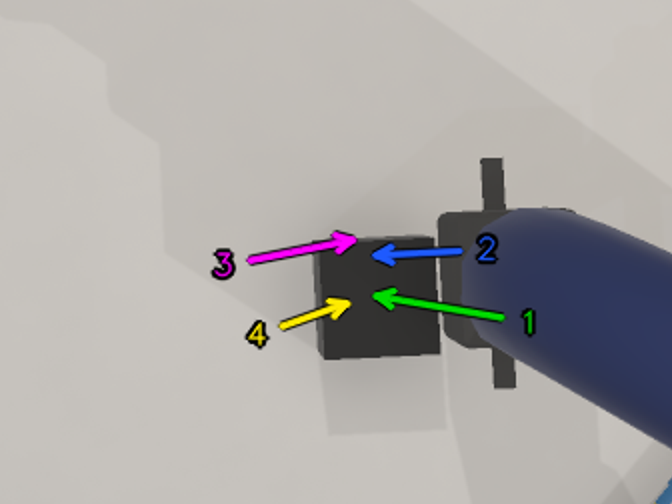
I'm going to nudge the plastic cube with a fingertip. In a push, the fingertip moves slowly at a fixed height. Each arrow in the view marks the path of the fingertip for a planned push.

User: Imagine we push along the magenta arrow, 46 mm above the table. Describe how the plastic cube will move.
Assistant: It slides, and turns clockwise by about 25° (seen from above).
